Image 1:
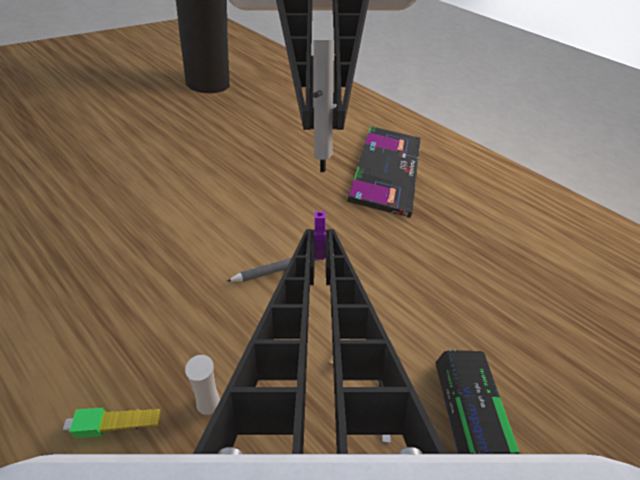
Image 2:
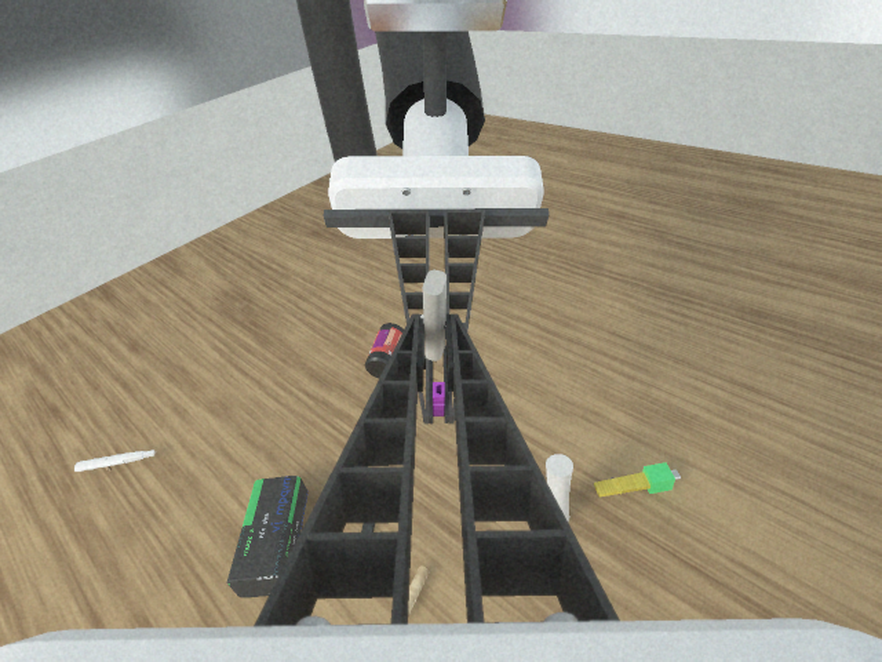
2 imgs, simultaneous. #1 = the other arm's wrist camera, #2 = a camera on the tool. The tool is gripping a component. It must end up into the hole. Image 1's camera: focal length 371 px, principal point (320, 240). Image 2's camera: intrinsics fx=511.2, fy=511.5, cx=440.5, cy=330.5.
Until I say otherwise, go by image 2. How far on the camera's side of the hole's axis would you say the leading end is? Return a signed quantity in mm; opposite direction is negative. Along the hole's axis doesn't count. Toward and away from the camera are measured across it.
-3.7

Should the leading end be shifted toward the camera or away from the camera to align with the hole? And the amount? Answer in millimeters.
3.7 mm toward

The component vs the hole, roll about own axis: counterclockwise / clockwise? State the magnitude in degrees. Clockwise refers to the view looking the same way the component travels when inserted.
Can't tell exactly from this view: probably between 22.0° clockwise and 16.0° counterclockwise. A closer look or another angle would help.
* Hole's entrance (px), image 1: (319, 214)
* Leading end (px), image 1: (323, 171)
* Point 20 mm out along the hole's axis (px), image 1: (319, 174)
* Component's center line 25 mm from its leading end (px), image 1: (323, 112)
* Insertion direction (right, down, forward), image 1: [0.00, 0.88, 0.47]
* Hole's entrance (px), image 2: (438, 389)
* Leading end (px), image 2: (435, 357)
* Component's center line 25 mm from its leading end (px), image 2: (435, 325)
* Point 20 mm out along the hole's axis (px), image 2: (438, 368)
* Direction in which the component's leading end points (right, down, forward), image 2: [-0.01, 0.53, 0.85]
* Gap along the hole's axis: 22.6 mm
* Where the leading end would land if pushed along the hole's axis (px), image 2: (435, 382)
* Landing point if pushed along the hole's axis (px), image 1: (323, 217)
